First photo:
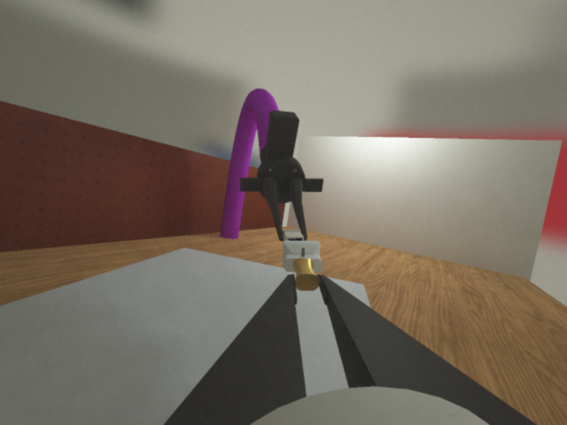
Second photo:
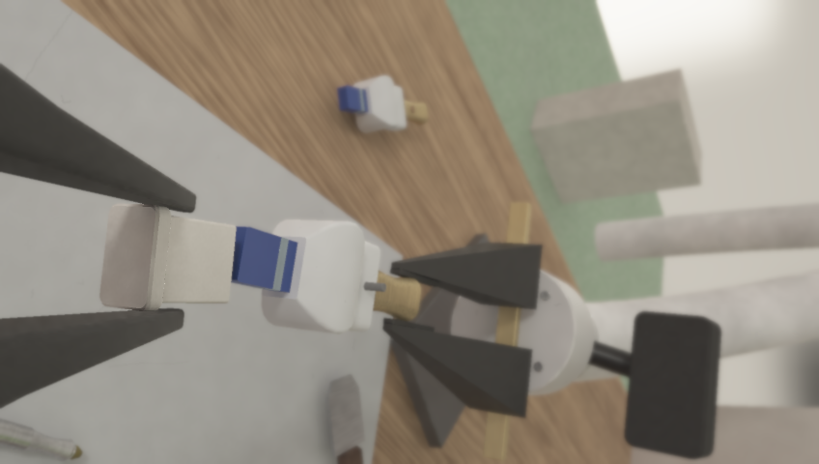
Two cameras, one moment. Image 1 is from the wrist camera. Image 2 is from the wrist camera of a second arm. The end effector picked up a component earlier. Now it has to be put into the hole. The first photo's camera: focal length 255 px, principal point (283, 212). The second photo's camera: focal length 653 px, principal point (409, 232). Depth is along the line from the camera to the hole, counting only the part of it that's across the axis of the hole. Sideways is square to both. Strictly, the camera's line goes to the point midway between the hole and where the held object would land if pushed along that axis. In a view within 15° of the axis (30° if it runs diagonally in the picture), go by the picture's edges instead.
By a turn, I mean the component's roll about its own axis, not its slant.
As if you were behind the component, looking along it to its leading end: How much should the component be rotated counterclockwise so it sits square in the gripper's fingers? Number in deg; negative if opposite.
0

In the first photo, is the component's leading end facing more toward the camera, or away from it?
Away
